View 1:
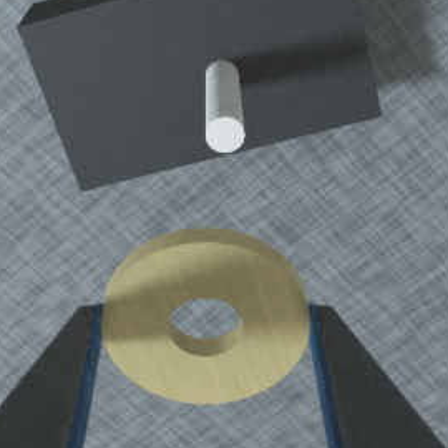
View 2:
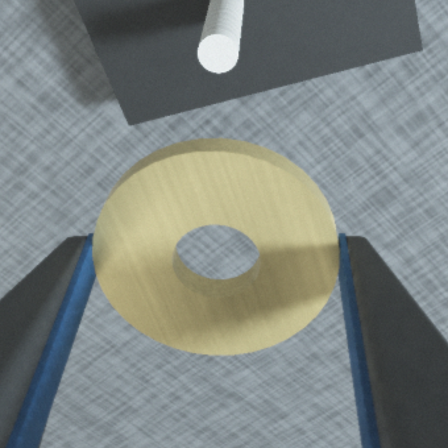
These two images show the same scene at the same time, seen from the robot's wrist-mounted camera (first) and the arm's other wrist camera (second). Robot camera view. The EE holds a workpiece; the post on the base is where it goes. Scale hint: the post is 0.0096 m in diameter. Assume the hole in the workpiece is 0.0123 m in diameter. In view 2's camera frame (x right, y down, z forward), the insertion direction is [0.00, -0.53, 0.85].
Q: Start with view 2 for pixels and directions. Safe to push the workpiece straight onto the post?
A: Not yet. Tilt the workpiece's back end 3.4° away from the camera, pivoting on its leading end. Move the workpiece 5 mm left. Then push it straight on.
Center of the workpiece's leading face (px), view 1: (205, 310)
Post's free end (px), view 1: (225, 135)
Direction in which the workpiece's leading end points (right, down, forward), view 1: [0.00, -0.48, 0.88]
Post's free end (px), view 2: (218, 53)
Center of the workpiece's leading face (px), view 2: (218, 244)
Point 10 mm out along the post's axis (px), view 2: (215, 70)
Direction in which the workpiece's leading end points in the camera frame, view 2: [0.00, -0.48, 0.88]
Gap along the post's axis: 73 mm
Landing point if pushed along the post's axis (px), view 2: (238, 57)
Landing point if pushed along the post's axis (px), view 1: (205, 131)

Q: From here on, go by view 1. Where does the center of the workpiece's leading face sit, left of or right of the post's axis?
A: Left
